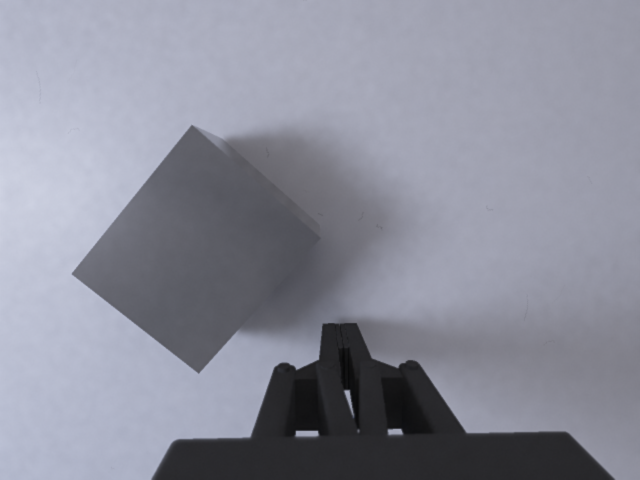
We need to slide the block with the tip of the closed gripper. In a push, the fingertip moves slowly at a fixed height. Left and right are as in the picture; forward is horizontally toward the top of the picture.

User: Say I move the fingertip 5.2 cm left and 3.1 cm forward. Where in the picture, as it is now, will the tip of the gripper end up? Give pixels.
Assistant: (228, 280)

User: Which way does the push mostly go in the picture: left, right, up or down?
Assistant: left

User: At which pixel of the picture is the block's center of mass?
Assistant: (211, 246)

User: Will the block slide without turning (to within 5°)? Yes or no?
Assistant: No
